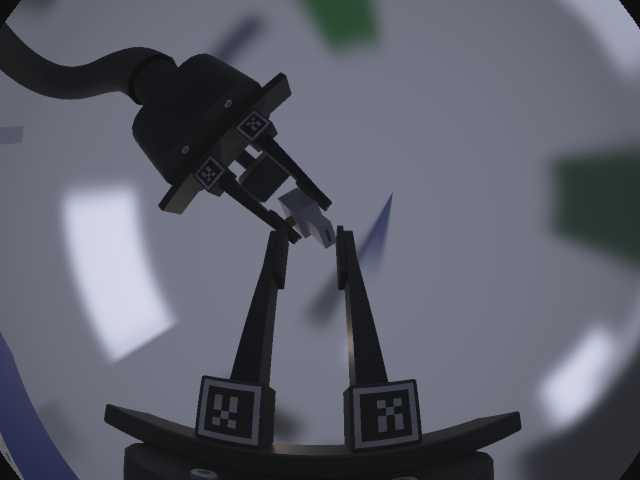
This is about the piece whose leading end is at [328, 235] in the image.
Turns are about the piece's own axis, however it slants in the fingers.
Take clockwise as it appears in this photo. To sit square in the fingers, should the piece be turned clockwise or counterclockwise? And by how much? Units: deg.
counterclockwise, 20°
